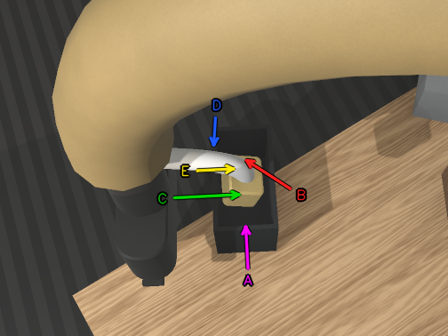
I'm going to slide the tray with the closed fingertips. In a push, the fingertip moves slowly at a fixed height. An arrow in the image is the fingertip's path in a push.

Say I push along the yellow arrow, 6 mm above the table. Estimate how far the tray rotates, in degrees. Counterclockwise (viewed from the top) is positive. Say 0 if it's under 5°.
-24
